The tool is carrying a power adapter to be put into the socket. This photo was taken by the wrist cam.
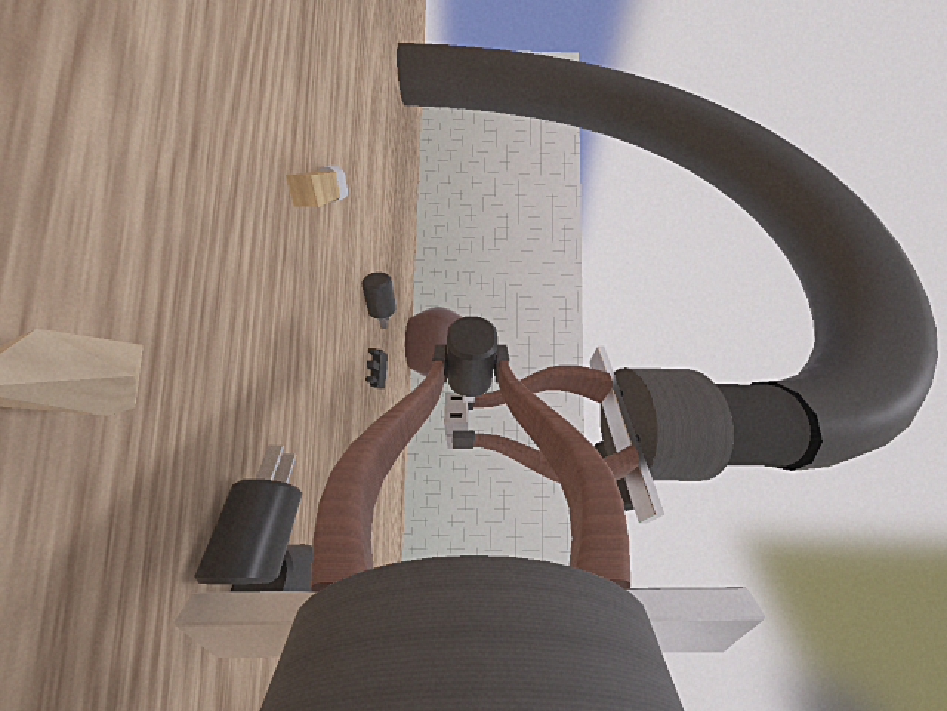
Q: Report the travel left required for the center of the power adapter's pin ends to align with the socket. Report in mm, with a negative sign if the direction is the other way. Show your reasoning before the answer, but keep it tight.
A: Tip at (468, 392), socket at (456, 406)
Gap along the axis ≈ 15.9 mm
Pushed straight in, it lands at (469, 405)
Its miss has a component of 12.8 px right
Scale that way ≈ 1.56 px/mm
Offset = 12.8 / 1.56 = 8.2 mm
Answer: +8.2
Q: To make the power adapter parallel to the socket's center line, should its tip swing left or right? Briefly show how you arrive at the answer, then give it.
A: Tip at (468, 392)
50 mm back along its center line: (472, 335)
If it were straight, that would be at (468, 334)
The difference has a component of 4.6 px right
At about 2.08 px/mm, that's 4.6 / 2.08 = 2.2 mm
Its tail end leans asin(2.2 / 50) = 3° that way, so its tip points left
Answer: Right
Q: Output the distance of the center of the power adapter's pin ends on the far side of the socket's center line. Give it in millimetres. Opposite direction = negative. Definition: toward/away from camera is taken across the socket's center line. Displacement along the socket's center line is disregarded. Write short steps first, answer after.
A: Tip at (468, 392), socket at (456, 406)
Gap along the axis ≈ 15.9 mm
Pushed straight in, it lands at (469, 405)
Its miss has a component of 0.4 px away from the camera
Scale that way ≈ 1.36 px/mm
Offset = 0.4 / 1.36 = 0.3 mm
Answer: +0.3
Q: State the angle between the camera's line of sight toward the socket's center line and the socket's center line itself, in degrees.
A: 31°
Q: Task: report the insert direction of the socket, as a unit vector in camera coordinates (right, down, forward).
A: [0.00, 0.64, 0.77]
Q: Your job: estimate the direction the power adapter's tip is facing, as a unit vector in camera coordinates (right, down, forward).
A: [-0.05, 0.64, 0.77]
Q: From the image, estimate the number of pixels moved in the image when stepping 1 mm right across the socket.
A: 1.6
